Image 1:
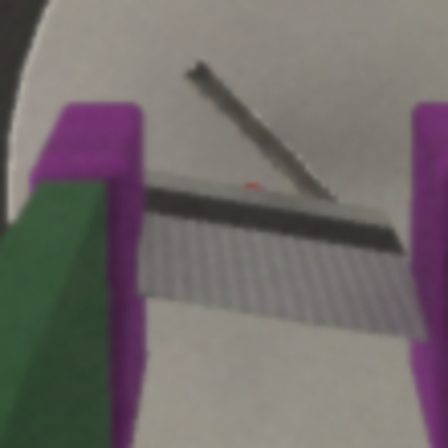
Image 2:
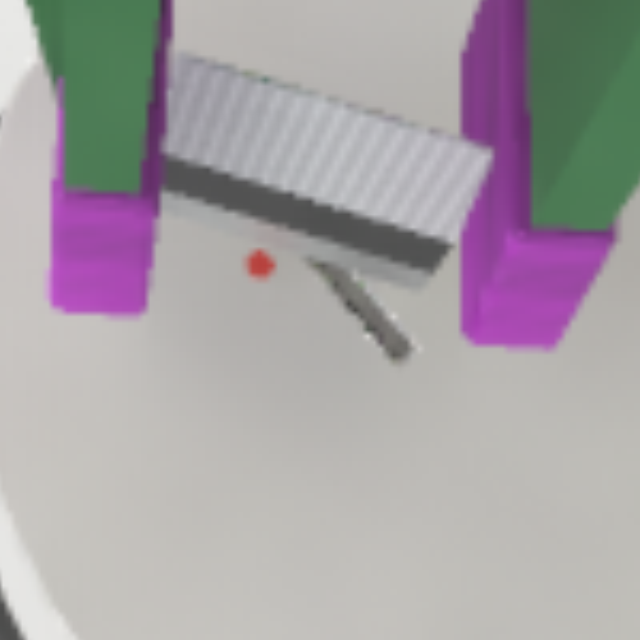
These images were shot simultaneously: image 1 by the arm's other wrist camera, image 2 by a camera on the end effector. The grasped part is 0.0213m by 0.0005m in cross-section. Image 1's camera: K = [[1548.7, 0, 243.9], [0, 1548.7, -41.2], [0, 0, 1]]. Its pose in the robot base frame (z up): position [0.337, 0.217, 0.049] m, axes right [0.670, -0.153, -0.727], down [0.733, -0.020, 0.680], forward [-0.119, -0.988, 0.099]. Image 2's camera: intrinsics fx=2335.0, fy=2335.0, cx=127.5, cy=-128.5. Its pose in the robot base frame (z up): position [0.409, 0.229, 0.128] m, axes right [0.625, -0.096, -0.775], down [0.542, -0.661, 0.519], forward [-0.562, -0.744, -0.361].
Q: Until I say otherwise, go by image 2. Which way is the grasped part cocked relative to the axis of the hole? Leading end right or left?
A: Left
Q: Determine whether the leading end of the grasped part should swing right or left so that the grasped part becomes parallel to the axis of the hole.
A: Right
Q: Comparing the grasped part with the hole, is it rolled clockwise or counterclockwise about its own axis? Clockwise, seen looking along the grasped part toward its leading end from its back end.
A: Counterclockwise
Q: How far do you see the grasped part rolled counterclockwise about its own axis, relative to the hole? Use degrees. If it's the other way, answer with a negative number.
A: 35
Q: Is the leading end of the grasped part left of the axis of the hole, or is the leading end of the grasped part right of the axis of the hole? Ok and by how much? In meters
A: Left, 0.0015 m
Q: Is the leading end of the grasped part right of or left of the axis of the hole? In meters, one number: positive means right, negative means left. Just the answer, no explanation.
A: -0.0015
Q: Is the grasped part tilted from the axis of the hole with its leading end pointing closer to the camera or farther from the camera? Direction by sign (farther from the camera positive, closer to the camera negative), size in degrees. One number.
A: 1
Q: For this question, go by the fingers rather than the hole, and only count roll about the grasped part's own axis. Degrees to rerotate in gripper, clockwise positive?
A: -12°
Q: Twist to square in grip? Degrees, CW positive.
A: -12°
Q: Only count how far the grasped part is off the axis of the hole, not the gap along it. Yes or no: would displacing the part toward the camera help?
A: No
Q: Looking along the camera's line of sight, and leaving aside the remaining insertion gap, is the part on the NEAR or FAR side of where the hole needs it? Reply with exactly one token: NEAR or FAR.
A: NEAR
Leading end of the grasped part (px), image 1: (262, 192)
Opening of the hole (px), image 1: (285, 162)
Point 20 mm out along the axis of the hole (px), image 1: (298, 243)
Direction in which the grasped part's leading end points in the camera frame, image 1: [-0.07, -0.19, 0.98]
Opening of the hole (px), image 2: (301, 233)
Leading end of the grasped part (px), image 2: (275, 244)
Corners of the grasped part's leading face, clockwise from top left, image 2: (137, 197), (416, 284), (415, 291), (135, 204)
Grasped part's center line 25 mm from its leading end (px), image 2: (343, 106)
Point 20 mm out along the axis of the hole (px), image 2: (341, 118)
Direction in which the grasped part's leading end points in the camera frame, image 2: [-0.11, 0.47, 0.87]
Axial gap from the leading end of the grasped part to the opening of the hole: 0.0023 m
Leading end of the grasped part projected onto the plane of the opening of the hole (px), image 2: (271, 255)
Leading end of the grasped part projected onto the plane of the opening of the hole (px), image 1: (261, 183)
